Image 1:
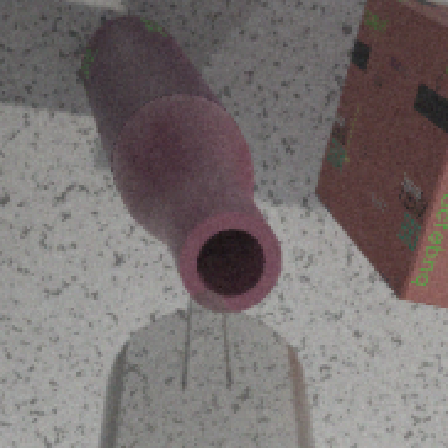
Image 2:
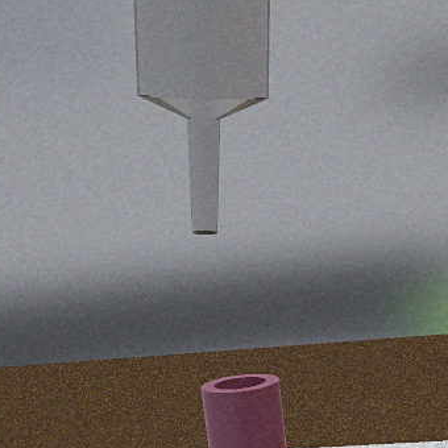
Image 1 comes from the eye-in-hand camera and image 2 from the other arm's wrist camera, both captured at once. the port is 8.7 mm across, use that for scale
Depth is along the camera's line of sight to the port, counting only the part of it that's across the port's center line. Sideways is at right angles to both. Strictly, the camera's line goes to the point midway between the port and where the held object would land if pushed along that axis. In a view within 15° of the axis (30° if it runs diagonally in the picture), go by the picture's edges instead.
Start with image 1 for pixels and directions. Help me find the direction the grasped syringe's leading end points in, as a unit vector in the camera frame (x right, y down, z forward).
[0.00, -0.59, 0.81]
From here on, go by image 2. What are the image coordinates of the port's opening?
(240, 383)
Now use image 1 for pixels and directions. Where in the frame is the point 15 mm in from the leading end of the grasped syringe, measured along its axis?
(206, 376)
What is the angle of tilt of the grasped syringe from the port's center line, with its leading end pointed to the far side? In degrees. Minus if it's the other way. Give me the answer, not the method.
-1
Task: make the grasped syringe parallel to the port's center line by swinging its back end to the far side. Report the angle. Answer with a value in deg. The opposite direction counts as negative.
-1
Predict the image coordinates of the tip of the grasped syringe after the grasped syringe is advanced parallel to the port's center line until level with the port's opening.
(176, 235)
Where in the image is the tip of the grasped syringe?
(206, 307)
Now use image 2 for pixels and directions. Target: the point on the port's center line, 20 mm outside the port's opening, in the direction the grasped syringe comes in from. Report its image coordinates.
(225, 262)
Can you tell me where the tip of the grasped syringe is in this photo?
(204, 232)
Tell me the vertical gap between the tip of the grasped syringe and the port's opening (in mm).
25.3 mm
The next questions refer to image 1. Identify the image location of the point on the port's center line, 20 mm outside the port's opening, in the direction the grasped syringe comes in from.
(260, 321)
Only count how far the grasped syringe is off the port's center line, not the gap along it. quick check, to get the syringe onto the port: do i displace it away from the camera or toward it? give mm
away from the camera, 6.4 mm
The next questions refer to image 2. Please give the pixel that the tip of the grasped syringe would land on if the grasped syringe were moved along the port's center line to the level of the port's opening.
(225, 394)
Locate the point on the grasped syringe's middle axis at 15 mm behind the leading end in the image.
(203, 128)
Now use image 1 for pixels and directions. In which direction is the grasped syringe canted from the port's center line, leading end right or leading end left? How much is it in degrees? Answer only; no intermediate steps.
right, 10°
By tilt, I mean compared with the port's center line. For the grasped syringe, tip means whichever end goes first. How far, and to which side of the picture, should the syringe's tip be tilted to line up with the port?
10° to the left
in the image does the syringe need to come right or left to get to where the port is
right
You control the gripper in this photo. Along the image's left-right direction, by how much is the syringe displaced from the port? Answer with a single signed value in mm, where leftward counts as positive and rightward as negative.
+4.6 mm
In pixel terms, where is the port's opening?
(231, 263)
